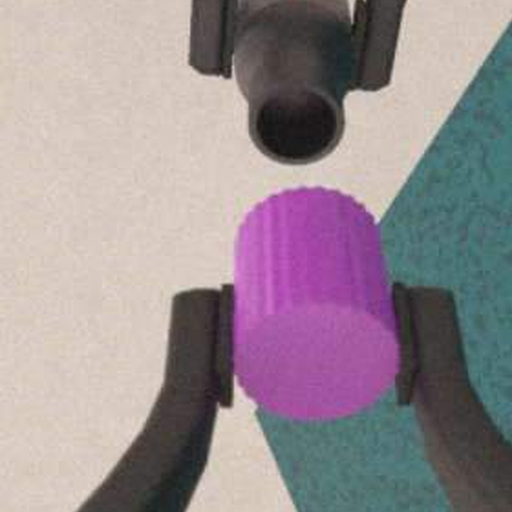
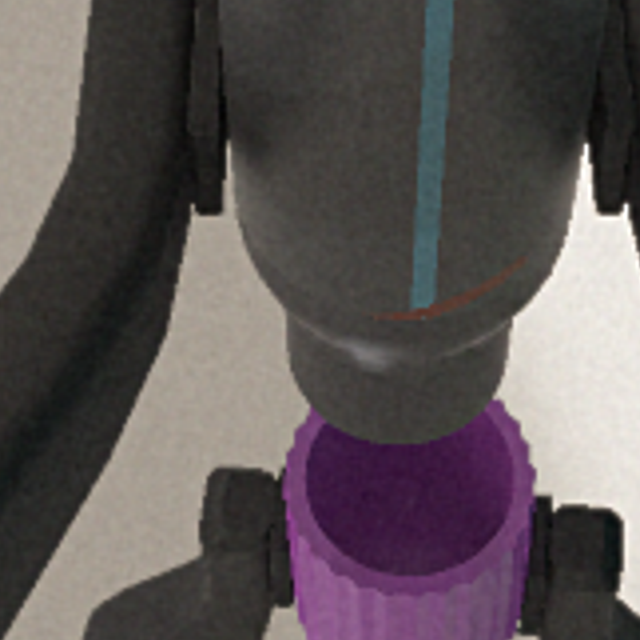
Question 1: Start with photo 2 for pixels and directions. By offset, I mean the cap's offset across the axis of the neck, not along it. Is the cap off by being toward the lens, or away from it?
Away from the lens, 3.4 mm.

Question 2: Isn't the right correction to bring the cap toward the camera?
Yes

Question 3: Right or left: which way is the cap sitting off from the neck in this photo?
right

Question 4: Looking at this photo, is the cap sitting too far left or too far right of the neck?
It's sitting too far right.

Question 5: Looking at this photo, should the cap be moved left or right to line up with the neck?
It should be moved left.
